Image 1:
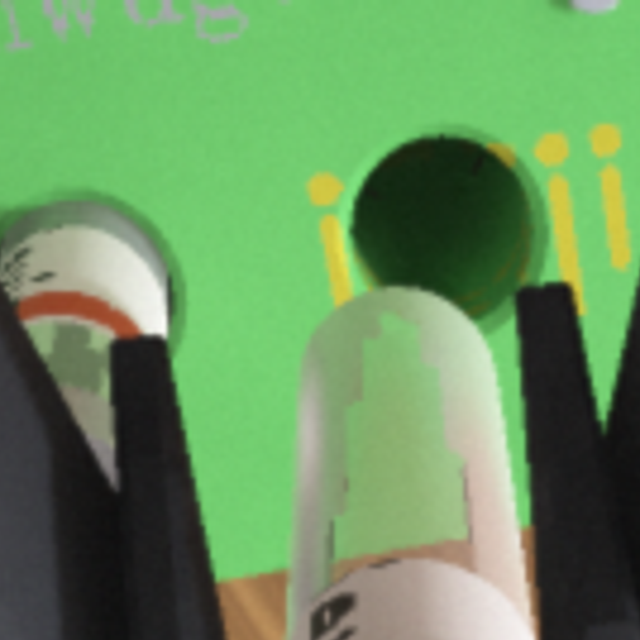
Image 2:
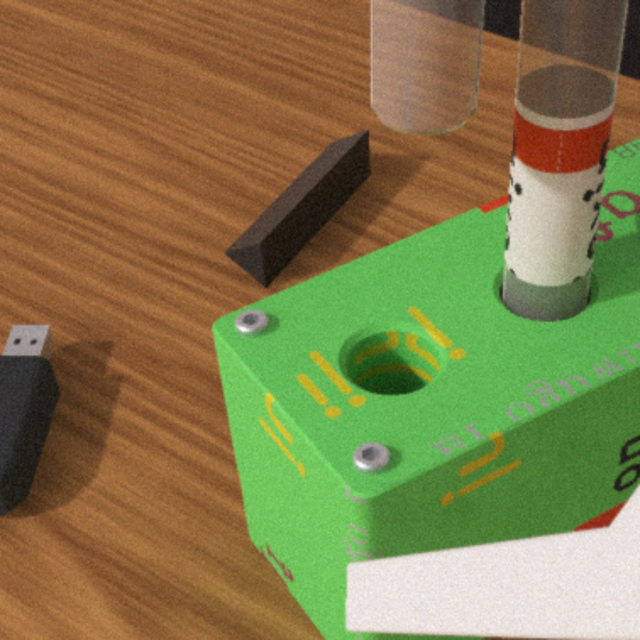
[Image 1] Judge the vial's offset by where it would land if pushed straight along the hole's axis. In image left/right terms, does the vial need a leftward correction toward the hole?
No
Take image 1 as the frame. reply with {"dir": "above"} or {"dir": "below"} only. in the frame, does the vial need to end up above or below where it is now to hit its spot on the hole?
{"dir": "above"}
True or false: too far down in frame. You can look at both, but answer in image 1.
True
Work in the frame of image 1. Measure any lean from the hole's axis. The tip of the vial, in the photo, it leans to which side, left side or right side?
right
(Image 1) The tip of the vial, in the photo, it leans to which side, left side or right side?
right
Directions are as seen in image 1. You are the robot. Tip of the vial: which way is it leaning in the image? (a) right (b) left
a
